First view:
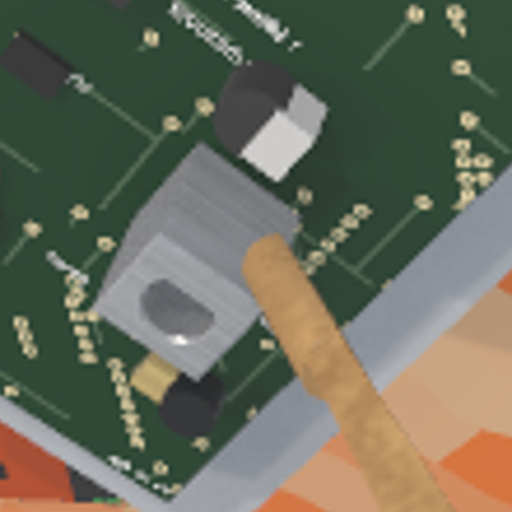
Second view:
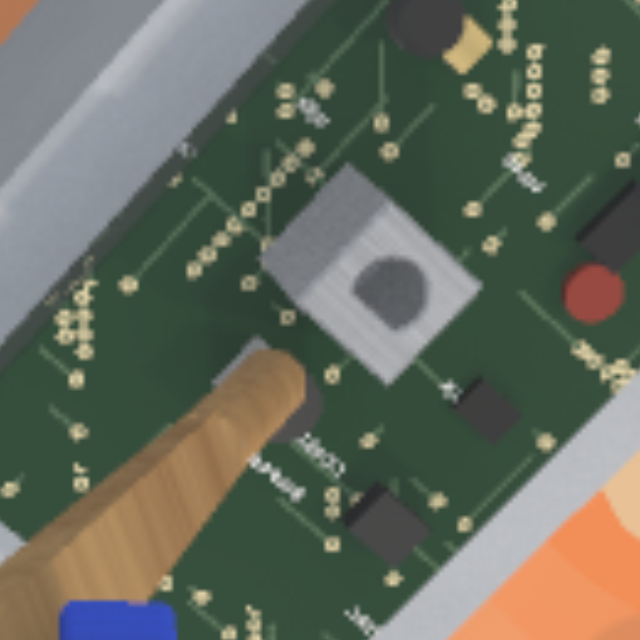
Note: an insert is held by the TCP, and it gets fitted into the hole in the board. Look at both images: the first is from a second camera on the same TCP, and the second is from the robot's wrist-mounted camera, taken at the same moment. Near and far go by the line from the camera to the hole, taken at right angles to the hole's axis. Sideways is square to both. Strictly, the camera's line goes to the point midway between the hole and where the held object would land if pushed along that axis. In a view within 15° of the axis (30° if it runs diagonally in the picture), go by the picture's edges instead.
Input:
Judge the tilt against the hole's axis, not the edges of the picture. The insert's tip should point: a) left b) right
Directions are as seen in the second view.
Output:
a
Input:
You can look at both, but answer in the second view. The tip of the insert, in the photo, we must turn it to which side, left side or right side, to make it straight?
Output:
left
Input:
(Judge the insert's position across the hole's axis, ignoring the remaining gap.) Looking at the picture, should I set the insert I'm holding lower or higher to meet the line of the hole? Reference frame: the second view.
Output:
higher
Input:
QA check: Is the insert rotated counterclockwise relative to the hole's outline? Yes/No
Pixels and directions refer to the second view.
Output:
No
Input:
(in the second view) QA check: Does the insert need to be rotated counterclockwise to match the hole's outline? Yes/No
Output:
Yes
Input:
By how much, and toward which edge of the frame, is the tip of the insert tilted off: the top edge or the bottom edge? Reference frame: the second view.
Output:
1.9° toward the top edge
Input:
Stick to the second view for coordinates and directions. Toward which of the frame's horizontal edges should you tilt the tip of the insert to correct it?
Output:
Toward the bottom edge
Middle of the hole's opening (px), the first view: (177, 311)
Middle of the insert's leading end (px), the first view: (275, 263)
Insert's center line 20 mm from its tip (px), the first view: (344, 381)
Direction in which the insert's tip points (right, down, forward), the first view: [-0.40, -0.61, 0.69]
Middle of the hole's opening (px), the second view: (390, 295)
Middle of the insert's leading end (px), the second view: (272, 381)
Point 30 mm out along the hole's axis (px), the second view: (493, 400)
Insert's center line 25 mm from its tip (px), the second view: (179, 478)
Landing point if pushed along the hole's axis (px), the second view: (268, 375)
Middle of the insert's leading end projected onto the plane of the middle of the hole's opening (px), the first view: (279, 252)
